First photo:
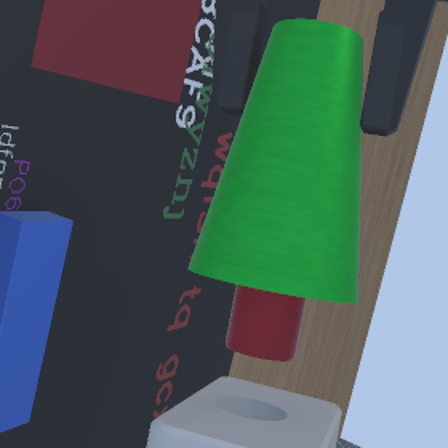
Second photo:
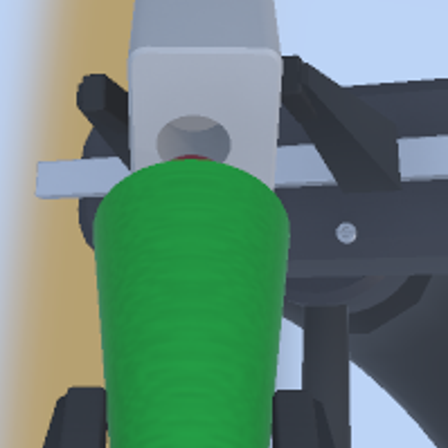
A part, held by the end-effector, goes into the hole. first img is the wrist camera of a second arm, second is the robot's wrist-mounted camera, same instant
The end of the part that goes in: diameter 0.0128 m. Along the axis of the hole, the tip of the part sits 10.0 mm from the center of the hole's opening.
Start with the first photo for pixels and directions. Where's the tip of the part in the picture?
[259, 351]
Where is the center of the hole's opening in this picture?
[250, 407]
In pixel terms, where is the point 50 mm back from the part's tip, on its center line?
[309, 81]
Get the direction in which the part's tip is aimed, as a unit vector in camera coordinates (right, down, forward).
[-0.19, 0.98, -0.05]
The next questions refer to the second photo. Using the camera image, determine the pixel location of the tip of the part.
[191, 182]
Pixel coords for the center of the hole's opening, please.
[193, 145]
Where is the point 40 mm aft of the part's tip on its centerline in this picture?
[189, 386]
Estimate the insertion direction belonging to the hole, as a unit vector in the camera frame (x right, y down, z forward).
[0.02, -0.51, 0.86]
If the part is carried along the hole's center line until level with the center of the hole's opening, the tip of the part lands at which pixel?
[192, 144]
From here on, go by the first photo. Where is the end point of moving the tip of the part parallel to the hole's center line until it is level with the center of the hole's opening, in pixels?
[249, 407]
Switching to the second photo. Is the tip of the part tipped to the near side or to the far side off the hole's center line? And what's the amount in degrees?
0°
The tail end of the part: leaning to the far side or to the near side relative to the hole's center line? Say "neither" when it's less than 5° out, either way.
neither
